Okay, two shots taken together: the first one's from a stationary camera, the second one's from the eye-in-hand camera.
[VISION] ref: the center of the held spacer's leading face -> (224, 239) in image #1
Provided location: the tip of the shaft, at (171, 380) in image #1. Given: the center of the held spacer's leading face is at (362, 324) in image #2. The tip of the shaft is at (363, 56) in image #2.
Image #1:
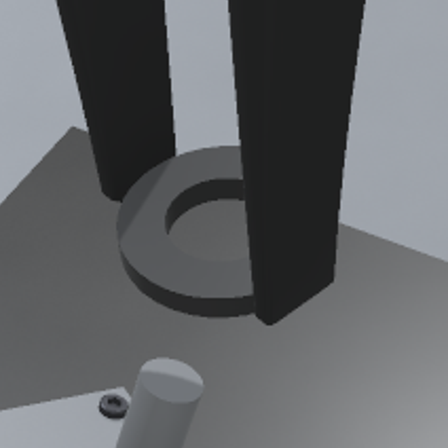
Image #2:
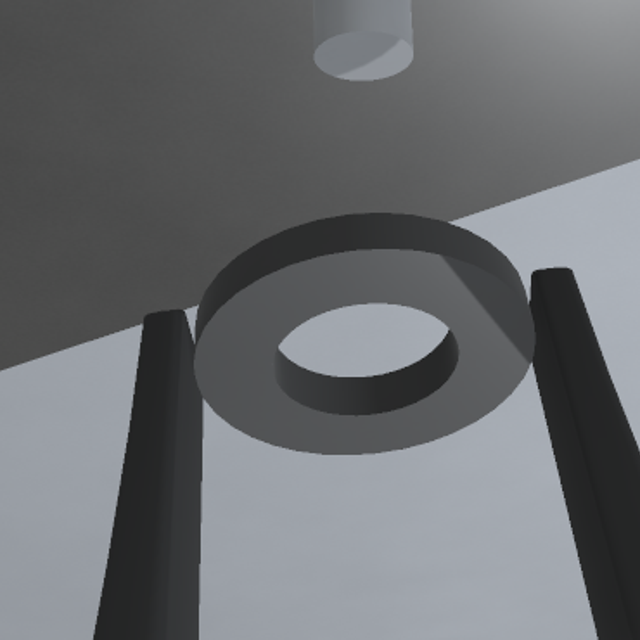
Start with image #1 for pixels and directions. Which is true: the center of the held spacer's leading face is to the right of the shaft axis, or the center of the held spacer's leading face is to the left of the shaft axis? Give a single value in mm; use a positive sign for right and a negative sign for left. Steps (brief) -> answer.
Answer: Leading end at (224, 239), shaft at (171, 380)
Gap along the axis ≈ 26.9 mm
Pushed straight on, it lands at (175, 383)
Its miss has a component of 4.4 px right
Scale that way ≈ 6.74 px/mm
Offset = 4.4 / 6.74 = 0.7 mm
Answer: +0.7

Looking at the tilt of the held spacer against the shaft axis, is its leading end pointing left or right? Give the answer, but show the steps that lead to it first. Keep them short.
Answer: Leading end at (224, 239)
10 mm back along its center line: (220, 186)
If it were straight, that would be at (245, 180)
The difference has a component of 21.2 px left
At about 7.55 px/mm, that's 21.2 / 7.55 = 2.8 mm
Its tail end leans asin(2.8 / 10) = 16° that way, so its leading end points right
Answer: Right

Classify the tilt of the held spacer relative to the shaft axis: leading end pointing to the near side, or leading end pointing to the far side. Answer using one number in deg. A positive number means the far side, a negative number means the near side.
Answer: +15

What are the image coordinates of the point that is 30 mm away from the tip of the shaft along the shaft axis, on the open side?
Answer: (227, 218)

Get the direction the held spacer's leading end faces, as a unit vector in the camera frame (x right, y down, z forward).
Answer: [0.08, 0.64, 0.77]

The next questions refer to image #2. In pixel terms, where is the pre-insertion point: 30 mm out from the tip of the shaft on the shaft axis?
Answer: (372, 359)

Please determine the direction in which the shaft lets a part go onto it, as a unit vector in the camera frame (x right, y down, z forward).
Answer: [-0.03, -0.90, 0.44]

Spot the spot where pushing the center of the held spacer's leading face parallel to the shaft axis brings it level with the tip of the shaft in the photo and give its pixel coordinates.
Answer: (355, 57)

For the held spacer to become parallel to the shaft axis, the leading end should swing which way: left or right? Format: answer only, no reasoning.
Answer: Right

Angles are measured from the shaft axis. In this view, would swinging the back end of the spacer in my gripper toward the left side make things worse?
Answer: No
